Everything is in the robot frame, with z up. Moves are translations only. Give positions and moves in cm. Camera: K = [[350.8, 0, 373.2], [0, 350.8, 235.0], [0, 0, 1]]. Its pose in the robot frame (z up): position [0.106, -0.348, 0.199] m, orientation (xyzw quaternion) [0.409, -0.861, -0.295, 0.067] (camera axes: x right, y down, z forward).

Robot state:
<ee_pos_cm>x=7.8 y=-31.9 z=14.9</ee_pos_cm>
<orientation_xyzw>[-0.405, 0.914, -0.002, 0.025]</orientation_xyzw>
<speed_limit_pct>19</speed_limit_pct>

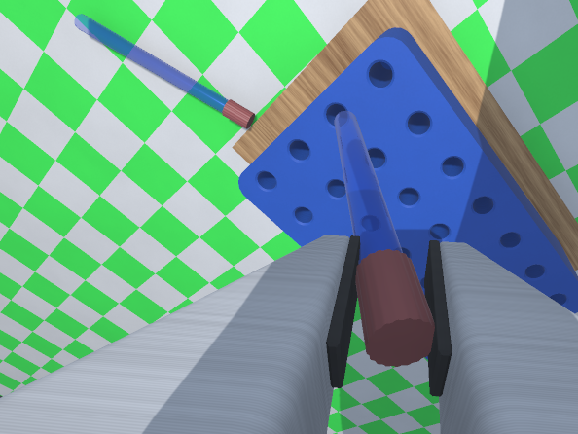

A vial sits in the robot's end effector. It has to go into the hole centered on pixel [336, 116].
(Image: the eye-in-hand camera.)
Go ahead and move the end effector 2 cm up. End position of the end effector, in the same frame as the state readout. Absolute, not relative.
x=7.8 y=-31.9 z=16.9

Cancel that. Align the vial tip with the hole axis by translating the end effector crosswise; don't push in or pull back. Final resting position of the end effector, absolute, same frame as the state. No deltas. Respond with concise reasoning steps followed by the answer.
Now at x=7.8 y=-31.9 z=14.9
Move by x=0.2 y=1.1 z=0.0
x: 7.8 + 0.2 = 8.0
y: -31.9 + 1.1 = -30.8
z: 14.9 + 0.0 = 14.9
=> x=8.0 y=-30.8 z=14.9

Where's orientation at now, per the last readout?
[-0.405, 0.914, -0.002, 0.025]
